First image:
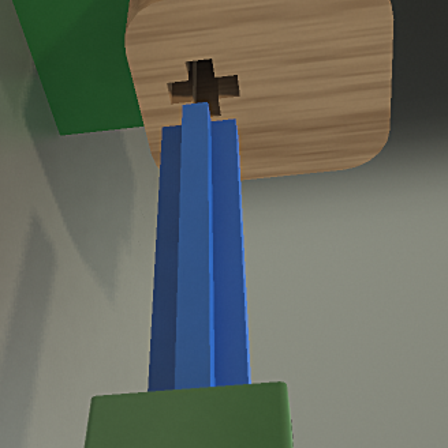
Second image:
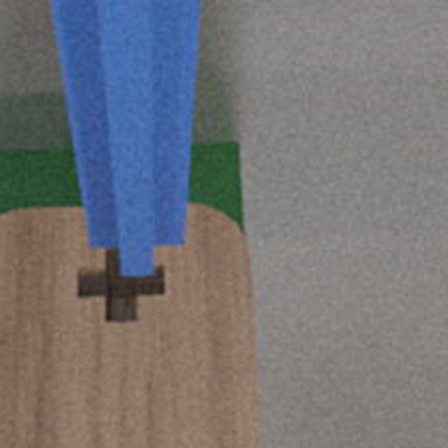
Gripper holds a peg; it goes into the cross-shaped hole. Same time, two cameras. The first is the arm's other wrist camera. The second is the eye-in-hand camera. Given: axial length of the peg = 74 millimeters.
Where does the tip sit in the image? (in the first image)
[200, 129]
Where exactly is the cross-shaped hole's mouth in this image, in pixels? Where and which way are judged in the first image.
[203, 89]
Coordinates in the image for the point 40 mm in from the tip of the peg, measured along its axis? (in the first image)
[200, 311]
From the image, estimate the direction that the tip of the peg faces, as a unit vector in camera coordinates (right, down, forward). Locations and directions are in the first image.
[0.00, -0.72, 0.70]
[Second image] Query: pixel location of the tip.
[136, 234]
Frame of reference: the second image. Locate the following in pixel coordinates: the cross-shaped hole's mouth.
[121, 281]
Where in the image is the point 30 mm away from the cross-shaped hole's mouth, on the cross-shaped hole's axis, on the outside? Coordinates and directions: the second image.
[112, 182]
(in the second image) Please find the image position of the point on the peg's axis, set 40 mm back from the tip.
[128, 48]
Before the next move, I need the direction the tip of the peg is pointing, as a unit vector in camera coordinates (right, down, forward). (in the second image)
[0.07, 0.28, 0.96]
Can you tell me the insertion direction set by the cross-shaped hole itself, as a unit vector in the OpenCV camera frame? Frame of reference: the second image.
[0.07, 0.29, 0.96]
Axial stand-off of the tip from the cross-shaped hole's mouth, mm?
15.4 mm
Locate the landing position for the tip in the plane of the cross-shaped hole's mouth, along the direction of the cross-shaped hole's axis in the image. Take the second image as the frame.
[138, 279]
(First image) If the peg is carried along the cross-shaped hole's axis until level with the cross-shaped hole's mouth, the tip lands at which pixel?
[201, 78]
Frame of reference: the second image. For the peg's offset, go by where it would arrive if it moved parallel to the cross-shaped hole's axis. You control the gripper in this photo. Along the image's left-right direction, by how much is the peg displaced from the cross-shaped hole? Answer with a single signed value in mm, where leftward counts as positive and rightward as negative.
-2.7 mm
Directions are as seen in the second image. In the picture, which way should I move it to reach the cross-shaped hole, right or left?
left
